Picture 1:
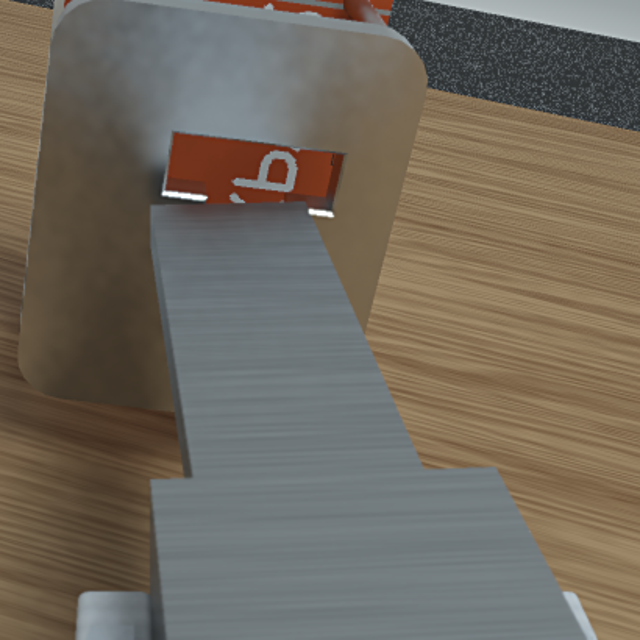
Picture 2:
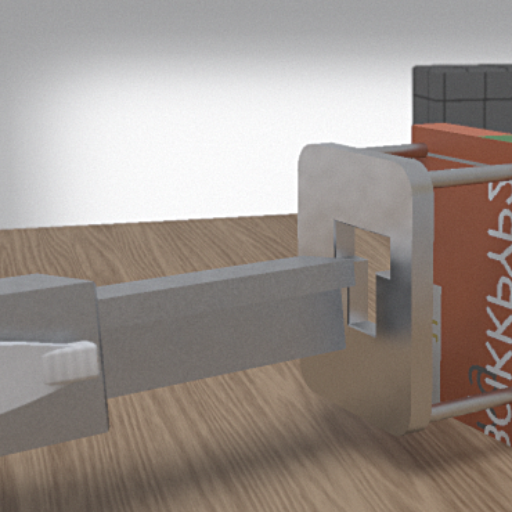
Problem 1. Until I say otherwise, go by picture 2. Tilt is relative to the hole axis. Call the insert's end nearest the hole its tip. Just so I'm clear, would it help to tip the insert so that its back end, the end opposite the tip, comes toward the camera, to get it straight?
No

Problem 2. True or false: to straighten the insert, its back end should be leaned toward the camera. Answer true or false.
false

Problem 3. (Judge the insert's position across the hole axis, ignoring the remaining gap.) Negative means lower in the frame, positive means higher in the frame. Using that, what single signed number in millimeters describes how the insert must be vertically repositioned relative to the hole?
+5.1 mm

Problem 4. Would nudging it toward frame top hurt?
No

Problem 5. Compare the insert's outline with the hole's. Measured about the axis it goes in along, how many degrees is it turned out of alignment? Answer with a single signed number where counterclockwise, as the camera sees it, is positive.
+8 degrees

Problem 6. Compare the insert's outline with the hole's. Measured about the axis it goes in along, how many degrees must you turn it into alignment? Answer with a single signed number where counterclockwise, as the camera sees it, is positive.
-8 degrees

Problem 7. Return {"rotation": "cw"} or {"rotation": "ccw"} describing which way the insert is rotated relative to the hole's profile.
{"rotation": "ccw"}

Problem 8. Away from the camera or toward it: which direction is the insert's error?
Away from the camera.
